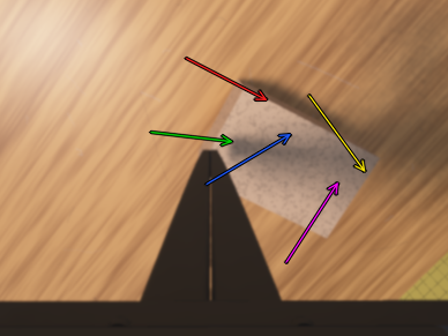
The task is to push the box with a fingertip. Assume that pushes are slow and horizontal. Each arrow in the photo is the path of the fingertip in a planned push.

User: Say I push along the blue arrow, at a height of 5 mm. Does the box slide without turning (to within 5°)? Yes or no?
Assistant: No
